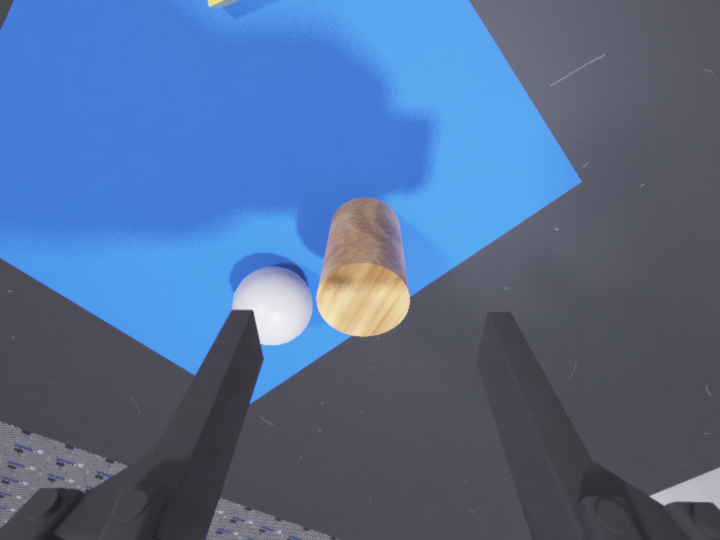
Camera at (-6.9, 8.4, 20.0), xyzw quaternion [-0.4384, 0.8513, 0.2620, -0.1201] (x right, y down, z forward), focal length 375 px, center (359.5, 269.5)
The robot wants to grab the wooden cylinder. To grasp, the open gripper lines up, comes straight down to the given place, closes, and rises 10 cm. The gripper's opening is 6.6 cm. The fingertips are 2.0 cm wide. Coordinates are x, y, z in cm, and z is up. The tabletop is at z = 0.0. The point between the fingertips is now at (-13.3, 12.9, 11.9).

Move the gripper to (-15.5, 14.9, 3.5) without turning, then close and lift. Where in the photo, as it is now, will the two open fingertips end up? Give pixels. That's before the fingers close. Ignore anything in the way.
(300, 266) and (426, 267)

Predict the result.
It's held firmly, and lifts cleanly.
